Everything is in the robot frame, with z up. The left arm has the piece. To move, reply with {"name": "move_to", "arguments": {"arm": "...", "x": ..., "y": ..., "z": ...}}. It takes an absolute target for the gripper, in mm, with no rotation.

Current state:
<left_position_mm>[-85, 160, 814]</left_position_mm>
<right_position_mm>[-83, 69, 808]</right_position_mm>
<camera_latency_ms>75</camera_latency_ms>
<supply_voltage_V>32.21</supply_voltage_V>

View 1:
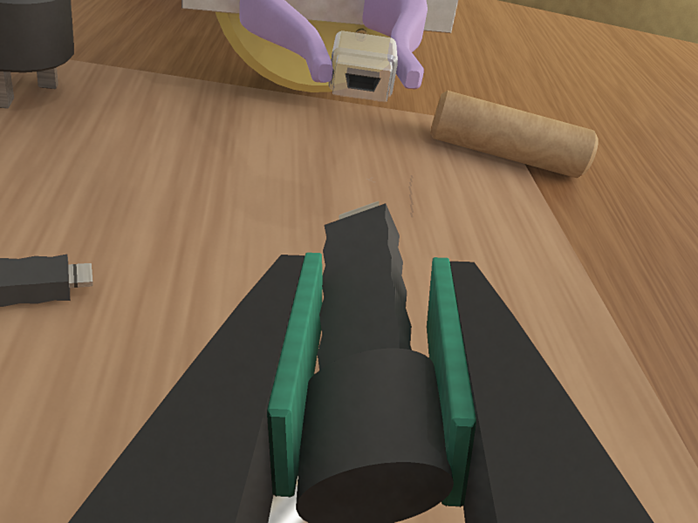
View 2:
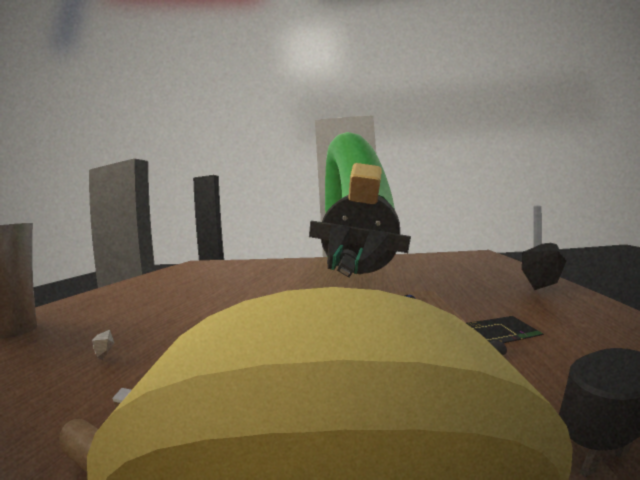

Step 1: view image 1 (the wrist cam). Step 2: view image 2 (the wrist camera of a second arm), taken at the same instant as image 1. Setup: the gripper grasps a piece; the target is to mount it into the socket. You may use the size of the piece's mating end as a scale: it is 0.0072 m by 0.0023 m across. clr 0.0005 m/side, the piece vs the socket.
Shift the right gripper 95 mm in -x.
{"name": "move_to", "arguments": {"arm": "right", "x": -178, "y": 69, "z": 808}}
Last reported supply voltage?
32.21 V
